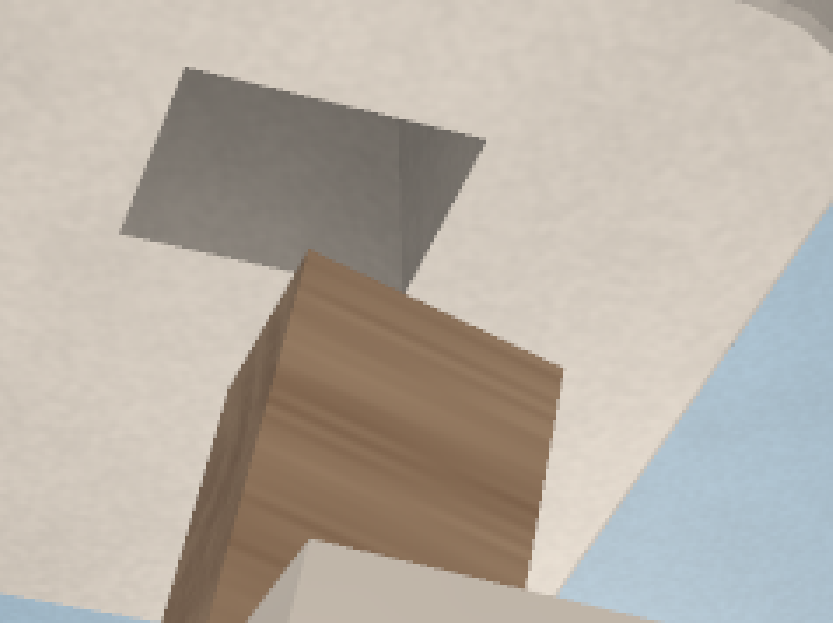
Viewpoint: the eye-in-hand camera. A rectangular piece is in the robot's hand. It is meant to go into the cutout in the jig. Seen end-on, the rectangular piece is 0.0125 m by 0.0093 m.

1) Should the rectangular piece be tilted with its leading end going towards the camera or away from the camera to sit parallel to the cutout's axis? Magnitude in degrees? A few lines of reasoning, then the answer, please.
If it were straight, the rectangular piece would be seen about 50° from end-on
It's seen about 42° from end-on
Its back end leans 50 - 42 = 8° towards the camera, so its leading end points away from the camera
So: 8° towards
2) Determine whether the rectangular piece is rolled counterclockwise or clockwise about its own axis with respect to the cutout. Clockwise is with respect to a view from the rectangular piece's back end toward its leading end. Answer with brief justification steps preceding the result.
Across its leading end, its midline runs from (281, 317) to (507, 421)
Matched to the cutout, that would run from (277, 324) to (511, 415)
So it's rolled about 5° clockwise
So: clockwise
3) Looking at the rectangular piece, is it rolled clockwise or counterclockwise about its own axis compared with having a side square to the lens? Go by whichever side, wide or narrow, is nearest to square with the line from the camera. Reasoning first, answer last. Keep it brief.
Across its leading end, its midline runs from (281, 317) to (507, 421)
Square to the camera, that would run from (272, 341) to (518, 398)
So it's rolled about 15° clockwise
So: clockwise
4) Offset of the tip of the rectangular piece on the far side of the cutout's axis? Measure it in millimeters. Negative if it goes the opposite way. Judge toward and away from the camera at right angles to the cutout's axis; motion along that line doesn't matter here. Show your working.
Leading end at (395, 370), cutout at (299, 187)
Gap along the axis ≈ 9.4 mm
Pushed straight in, it lands at (390, 212)
Its miss has a component of 27.6 px away from the camera
Scale that way ≈ 15.23 px/mm
Offset = 27.6 / 15.23 = 1.8 mm
So: 1.8
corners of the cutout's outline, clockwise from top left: (184, 66), (487, 139), (403, 296), (119, 233)
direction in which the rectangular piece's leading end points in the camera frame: [0.17, -0.77, 0.61]
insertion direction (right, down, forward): [-0.01, -0.87, 0.49]
